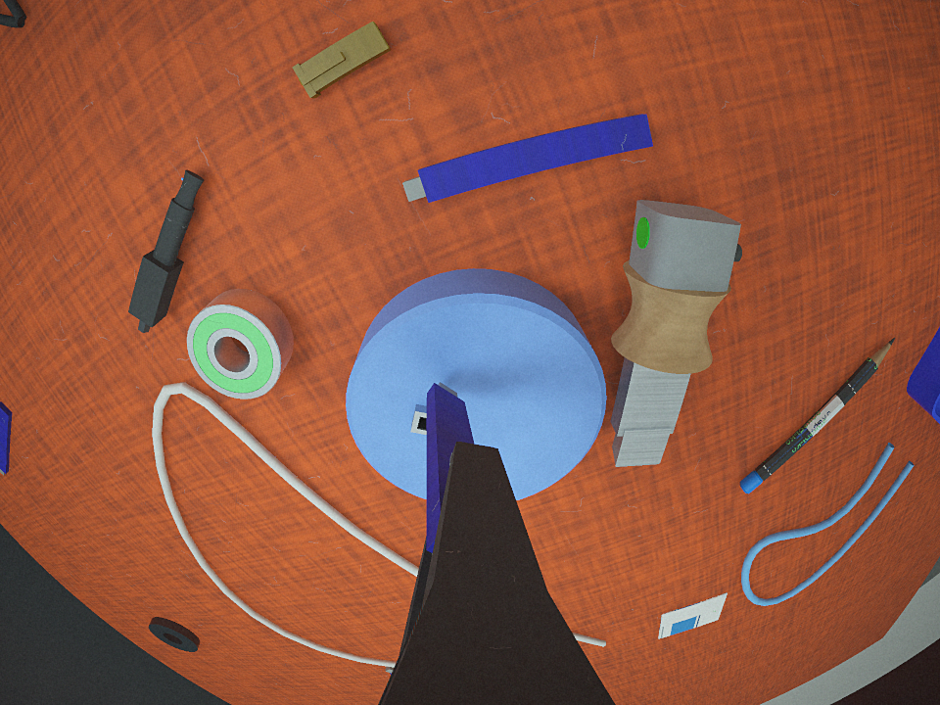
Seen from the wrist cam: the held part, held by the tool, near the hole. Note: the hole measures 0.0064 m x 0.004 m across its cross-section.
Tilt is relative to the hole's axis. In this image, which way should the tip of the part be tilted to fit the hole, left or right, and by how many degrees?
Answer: Right, 2.1 degrees

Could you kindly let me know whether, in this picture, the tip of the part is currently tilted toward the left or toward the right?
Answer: The tip is tilted toward the left.

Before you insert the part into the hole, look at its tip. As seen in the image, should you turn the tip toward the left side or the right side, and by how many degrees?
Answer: The right side, 2.1 degrees

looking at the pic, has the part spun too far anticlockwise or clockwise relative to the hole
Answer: clockwise

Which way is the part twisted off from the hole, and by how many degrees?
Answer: Clockwise, 21.5°

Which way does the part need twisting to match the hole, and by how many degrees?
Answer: Counterclockwise, 21.5°

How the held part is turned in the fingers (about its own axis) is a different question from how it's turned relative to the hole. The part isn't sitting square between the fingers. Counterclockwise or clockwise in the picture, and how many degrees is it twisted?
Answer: Clockwise, 21.3°

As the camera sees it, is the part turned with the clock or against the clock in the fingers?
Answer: with

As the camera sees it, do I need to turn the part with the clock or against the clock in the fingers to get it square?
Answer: against

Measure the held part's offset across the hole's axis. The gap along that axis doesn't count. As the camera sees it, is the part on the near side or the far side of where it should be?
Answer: the near side

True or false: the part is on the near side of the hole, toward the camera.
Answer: True

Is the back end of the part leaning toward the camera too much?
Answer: Yes

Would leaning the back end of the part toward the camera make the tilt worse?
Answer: Yes

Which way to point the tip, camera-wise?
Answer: Toward the camera.

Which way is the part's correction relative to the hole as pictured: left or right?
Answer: Left
